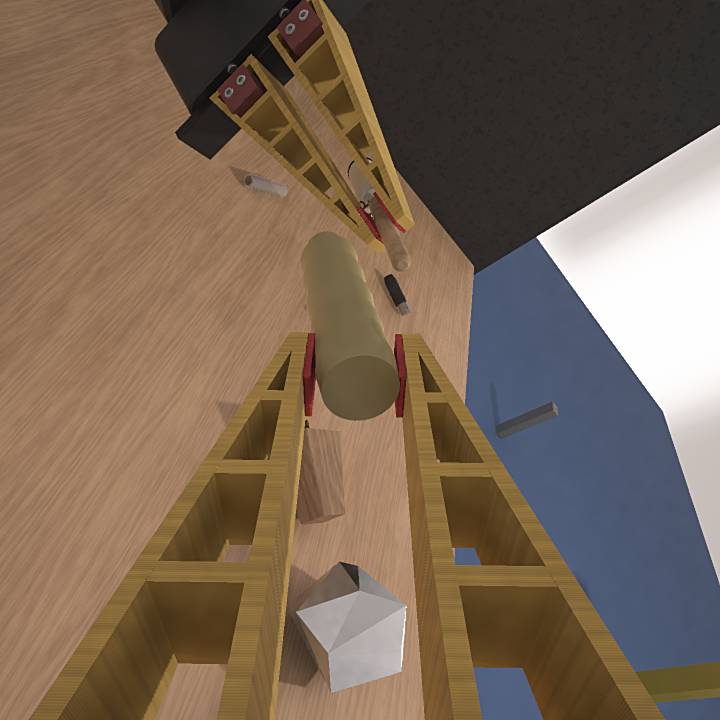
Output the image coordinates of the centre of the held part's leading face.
x=326, y=251
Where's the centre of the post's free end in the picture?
x=402, y=264
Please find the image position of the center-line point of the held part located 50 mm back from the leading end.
x=344, y=321
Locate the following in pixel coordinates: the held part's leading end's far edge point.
x=333, y=269
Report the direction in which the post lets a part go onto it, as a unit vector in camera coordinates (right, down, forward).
[-0.14, -0.61, 0.78]
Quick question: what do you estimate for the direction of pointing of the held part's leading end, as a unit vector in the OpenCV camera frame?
[-0.13, -0.54, 0.83]
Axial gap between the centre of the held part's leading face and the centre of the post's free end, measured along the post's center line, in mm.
8.4 mm
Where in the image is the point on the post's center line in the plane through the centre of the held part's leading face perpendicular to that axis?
x=407, y=276
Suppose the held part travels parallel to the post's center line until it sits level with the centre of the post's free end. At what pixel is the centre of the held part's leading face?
x=324, y=240
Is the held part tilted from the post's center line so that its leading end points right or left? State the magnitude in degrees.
left, 1°
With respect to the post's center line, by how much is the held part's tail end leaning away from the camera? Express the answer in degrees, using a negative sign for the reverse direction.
-5
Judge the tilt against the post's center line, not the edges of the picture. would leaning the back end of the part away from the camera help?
yes
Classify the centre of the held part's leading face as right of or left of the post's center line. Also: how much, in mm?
left, 23.8 mm
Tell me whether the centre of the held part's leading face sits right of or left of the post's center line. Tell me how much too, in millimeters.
left, 23.8 mm
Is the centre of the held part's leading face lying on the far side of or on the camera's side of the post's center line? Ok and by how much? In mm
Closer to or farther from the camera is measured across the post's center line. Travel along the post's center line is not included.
camera's side, 19.4 mm
